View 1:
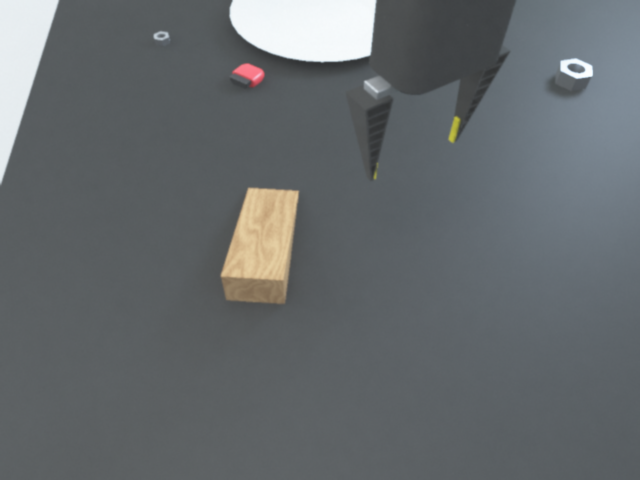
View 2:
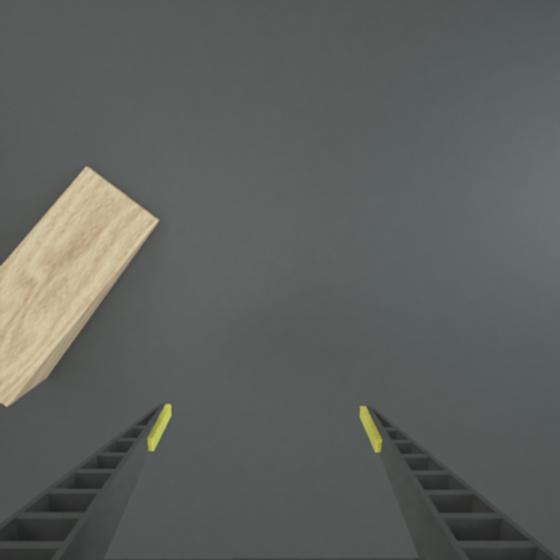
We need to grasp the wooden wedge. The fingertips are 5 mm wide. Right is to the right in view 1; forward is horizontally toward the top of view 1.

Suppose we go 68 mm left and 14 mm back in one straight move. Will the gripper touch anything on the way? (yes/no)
no
